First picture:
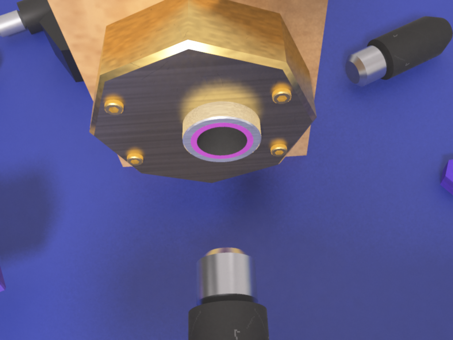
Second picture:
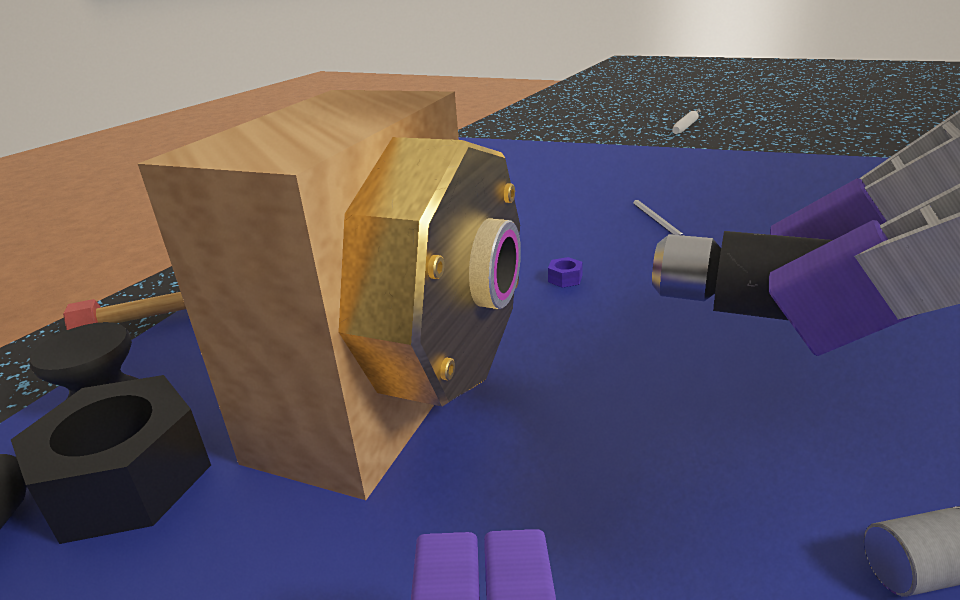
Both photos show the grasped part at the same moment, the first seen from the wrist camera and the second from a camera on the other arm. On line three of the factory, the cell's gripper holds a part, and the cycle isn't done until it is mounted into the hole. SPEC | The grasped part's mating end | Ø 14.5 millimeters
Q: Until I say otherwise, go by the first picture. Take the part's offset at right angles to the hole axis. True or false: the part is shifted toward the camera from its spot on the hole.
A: True

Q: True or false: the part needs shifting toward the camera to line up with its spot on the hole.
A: False
